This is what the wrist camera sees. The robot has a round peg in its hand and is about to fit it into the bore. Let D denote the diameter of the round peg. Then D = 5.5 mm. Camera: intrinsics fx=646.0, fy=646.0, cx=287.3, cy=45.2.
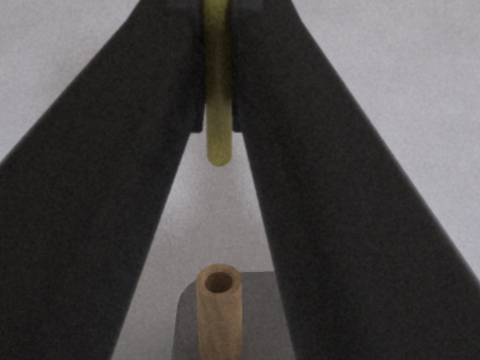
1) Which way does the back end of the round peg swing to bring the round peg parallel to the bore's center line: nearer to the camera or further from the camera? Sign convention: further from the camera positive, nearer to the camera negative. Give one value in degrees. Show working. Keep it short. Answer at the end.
Tip at (219, 164)
30 mm back along its center line: (217, 38)
If it were straight, that would be at (217, 38)
The difference has a component of 0.0 px nearer to the camera
At about 2.18 px/mm, that's 0.0 / 2.18 = 0.0 mm
Its back end leans asin(0.0 / 30) = 0° that way
Answer: 0

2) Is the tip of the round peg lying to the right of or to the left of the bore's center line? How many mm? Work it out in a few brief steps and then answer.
Tip at (219, 164), bore at (218, 280)
Gap along the axis ≈ 28.1 mm
Pushed straight in, it lands at (222, 261)
Its miss has a component of 3.6 px to the right
Scale that way ≈ 4.36 px/mm
Offset = 3.6 / 4.36 = 0.8 mm
Answer: right, 0.8 mm

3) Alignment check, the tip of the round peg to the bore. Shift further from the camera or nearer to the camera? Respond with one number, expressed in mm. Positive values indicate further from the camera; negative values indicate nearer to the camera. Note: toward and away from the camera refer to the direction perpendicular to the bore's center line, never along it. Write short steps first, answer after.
Tip at (219, 164), bore at (218, 280)
Gap along the axis ≈ 28.1 mm
Pushed straight in, it lands at (222, 261)
Its miss has a component of 18.2 px further from the camera
Scale that way ≈ 3.24 px/mm
Offset = 18.2 / 3.24 = 5.6 mm
Answer: -5.6
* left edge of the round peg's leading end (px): (214, 164)
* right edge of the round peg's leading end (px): (225, 163)
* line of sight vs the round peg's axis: 54°
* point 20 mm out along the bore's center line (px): (217, 211)
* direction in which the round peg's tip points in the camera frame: [-0.03, 0.90, 0.44]
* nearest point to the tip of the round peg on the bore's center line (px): (216, 180)
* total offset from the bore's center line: 5.7 mm
